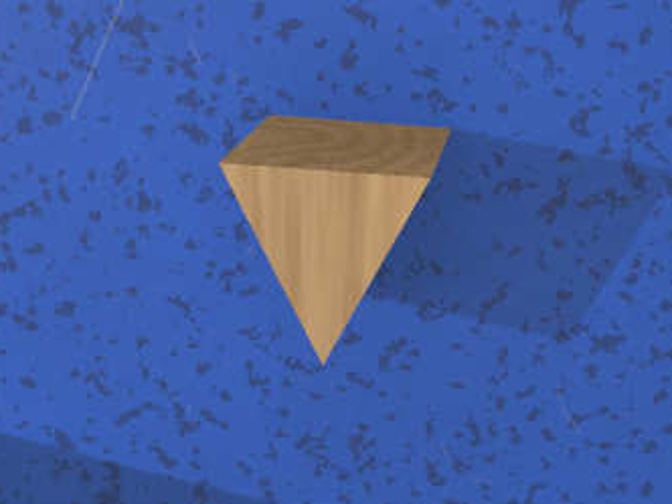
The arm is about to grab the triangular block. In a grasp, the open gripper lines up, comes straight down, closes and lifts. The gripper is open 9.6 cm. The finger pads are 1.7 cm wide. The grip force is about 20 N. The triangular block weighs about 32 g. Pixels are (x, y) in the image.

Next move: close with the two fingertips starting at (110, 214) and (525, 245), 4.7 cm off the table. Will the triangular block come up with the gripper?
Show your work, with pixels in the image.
Way in: clear.
Between the pads: nothing. They close 0.5 cm short of it.
Answer: No
